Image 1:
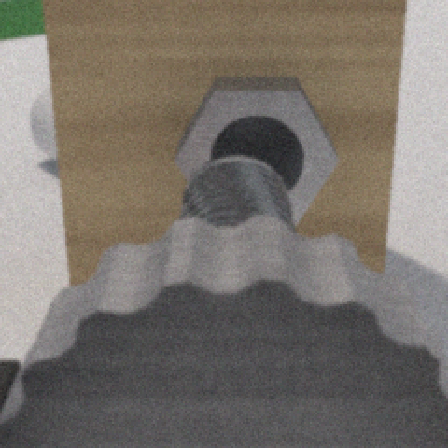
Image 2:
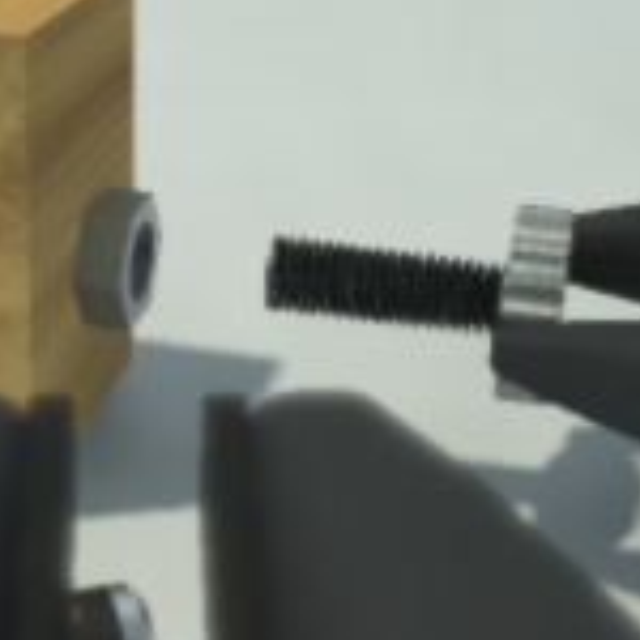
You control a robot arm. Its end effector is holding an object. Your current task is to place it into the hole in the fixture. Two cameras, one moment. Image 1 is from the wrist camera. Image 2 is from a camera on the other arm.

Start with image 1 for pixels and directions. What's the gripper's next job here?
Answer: Shift the object 3.6 mm to the right and 3.6 mm away from the viewer. Then push it straight in.
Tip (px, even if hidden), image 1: [236, 205]
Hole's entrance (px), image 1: [256, 161]
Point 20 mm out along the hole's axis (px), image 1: [259, 204]
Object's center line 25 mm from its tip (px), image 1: [236, 289]
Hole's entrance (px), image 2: [141, 262]
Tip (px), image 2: [272, 271]
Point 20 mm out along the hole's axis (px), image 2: [235, 274]
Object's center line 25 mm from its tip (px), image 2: [395, 287]
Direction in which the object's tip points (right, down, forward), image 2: [-0.95, -0.11, 0.28]
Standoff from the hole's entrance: 28.3 mm
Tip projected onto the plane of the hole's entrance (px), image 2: [136, 253]
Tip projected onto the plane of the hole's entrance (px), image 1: [236, 142]
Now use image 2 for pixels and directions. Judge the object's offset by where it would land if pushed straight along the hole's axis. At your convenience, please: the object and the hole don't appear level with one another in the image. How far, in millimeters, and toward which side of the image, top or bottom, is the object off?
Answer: Toward the top, 1.6 mm
